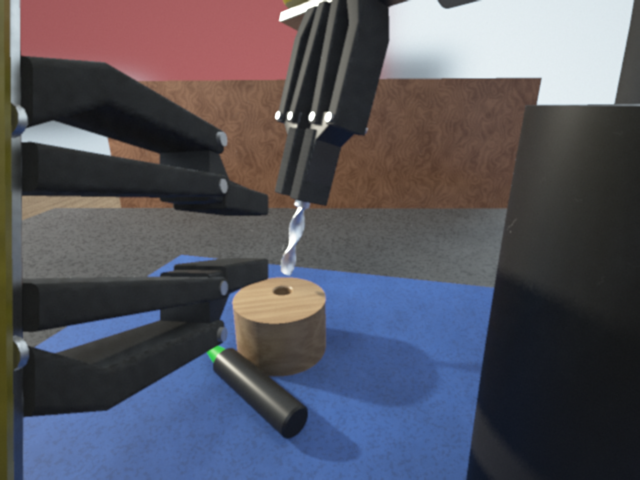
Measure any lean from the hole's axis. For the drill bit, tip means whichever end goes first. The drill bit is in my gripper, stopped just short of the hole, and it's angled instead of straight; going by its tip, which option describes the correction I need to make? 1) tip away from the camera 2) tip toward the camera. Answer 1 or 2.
1

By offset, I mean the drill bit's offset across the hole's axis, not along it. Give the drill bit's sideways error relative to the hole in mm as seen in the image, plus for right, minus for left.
+2.5 mm

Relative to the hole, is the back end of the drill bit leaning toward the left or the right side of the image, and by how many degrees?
Toward the right side, 15.5 degrees

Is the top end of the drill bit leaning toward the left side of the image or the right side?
Right side
